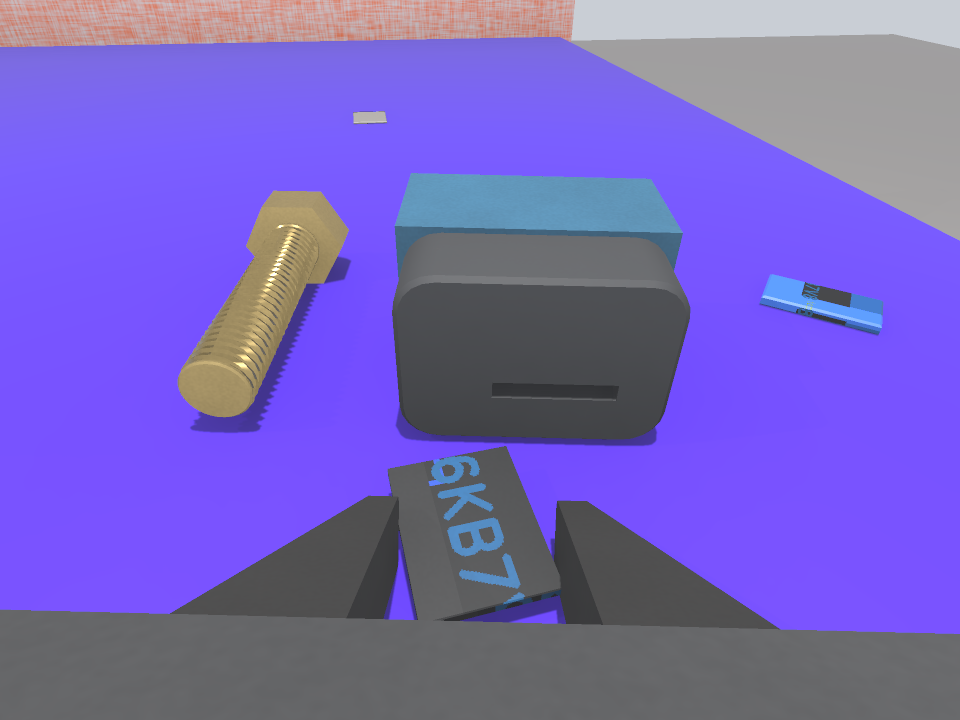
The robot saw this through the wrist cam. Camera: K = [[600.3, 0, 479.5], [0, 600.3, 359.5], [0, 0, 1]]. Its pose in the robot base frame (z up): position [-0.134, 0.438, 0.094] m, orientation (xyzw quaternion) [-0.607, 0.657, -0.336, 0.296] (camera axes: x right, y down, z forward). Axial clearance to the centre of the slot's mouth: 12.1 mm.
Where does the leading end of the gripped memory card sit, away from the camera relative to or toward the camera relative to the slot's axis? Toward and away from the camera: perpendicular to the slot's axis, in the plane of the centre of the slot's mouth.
away

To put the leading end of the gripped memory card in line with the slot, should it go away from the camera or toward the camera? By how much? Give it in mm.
toward, 6.9 mm

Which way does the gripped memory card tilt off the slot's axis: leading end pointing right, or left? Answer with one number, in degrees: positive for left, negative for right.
16

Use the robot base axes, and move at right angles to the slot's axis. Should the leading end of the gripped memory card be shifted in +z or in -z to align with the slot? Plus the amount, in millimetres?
+z, 8.2 mm

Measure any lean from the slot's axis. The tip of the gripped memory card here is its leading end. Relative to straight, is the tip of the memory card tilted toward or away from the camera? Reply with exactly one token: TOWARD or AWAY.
TOWARD

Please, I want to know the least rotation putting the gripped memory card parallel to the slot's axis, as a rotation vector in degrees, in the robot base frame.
[0, 3, -16]

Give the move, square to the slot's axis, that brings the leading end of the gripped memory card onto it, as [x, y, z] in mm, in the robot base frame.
[-2.2, -21.3, 8.2]
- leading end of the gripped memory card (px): (447, 459)
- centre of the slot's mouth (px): (554, 391)
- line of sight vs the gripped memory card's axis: 50 degrees
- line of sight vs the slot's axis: 40 degrees
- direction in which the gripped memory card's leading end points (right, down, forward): [-0.27, -0.62, 0.74]
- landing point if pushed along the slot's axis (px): (451, 418)
